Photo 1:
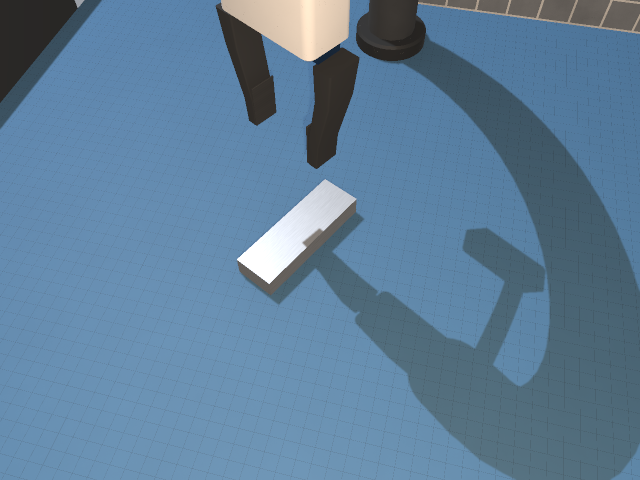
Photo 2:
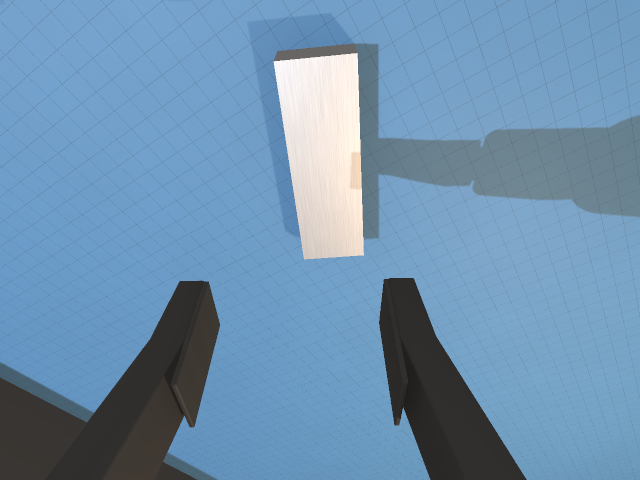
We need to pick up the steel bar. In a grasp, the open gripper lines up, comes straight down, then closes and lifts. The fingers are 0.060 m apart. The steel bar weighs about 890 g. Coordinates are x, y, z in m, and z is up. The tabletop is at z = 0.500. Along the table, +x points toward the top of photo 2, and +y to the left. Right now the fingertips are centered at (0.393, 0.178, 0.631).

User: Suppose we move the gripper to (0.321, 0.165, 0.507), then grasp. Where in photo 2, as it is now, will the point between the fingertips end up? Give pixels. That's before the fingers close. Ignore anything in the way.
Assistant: (327, 244)

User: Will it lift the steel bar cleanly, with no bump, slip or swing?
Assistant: No
